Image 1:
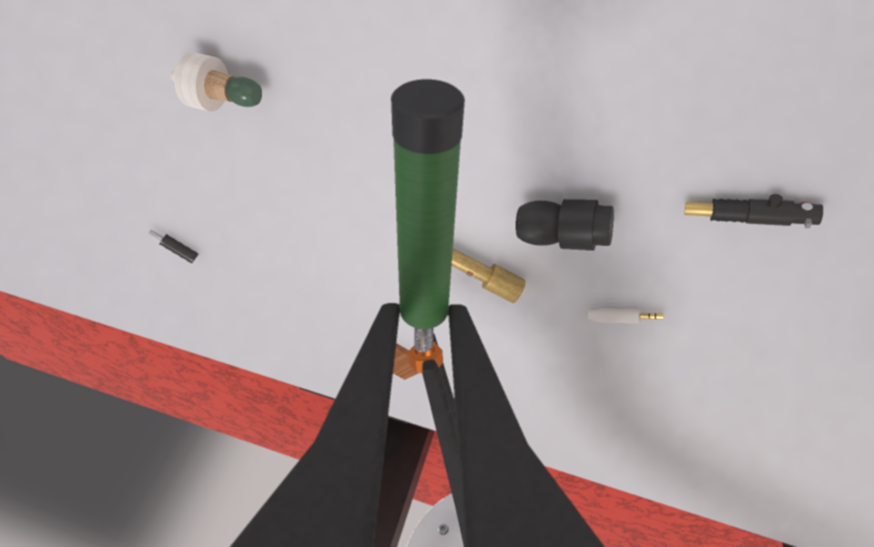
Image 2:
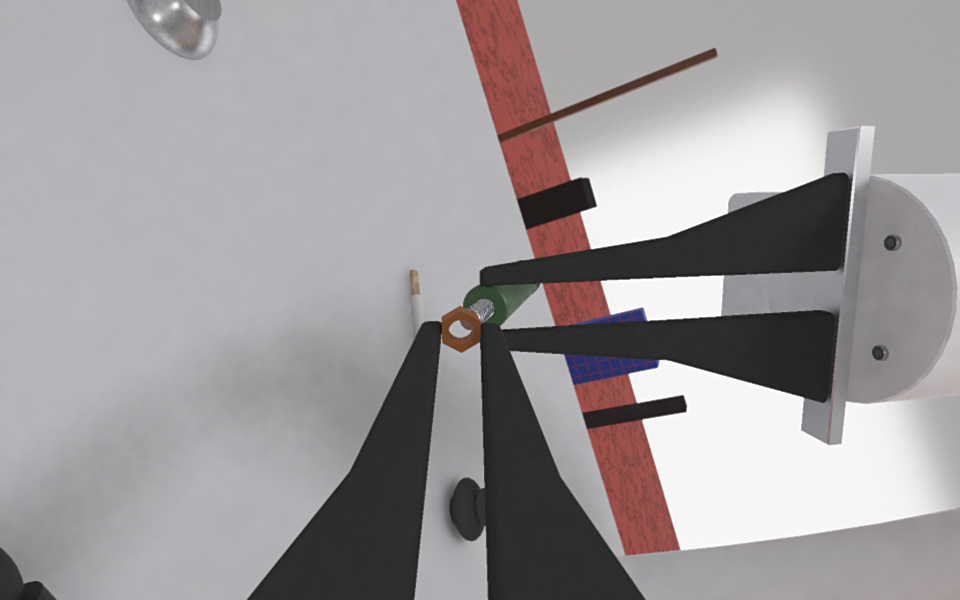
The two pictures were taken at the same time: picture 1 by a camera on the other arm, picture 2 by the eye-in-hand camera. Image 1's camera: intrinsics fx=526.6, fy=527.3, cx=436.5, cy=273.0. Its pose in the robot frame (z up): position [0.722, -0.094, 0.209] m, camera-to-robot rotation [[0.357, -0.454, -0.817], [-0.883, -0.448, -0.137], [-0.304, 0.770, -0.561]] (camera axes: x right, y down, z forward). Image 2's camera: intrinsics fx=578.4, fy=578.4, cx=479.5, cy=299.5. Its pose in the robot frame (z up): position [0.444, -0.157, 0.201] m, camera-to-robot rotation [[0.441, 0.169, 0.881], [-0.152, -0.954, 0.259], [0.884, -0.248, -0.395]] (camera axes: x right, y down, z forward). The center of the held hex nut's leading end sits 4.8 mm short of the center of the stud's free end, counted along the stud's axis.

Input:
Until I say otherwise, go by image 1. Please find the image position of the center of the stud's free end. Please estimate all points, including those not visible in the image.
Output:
(423,344)
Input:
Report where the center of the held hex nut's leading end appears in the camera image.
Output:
(424,350)
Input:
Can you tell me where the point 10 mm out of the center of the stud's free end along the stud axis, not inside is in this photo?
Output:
(423,362)
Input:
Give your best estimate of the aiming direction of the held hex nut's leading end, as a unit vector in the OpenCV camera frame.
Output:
[-0.07, -0.87, -0.49]
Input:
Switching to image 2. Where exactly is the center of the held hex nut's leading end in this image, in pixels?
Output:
(460,325)
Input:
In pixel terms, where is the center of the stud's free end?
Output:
(469,320)
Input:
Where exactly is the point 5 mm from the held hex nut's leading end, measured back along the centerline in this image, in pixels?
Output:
(461,332)
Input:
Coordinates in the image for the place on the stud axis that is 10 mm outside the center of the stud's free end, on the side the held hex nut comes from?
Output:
(459,328)
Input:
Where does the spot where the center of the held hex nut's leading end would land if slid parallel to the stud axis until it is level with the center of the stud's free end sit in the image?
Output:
(465,321)
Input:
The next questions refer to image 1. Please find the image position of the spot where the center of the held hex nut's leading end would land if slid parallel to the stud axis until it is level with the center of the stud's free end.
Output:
(425,341)
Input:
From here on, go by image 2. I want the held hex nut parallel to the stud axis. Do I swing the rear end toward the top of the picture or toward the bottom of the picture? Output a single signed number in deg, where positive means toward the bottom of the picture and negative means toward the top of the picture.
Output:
-5.2
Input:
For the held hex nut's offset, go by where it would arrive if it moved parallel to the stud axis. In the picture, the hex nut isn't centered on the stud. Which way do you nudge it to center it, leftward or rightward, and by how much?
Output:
Rightward, 1 mm
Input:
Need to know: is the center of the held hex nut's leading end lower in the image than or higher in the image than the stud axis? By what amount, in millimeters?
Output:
1 mm lower
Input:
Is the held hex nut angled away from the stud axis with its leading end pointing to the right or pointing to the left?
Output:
Left
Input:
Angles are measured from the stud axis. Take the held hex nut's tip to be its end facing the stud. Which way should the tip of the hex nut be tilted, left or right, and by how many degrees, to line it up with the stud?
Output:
Right, 18.4 degrees
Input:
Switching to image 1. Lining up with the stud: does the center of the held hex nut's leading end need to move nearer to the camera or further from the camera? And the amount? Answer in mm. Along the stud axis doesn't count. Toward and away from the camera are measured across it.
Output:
1 mm nearer
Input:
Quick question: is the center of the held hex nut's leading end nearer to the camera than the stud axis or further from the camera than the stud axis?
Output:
Further
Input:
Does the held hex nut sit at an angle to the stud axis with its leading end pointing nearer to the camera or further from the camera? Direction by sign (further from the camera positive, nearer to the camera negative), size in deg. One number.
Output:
18.4
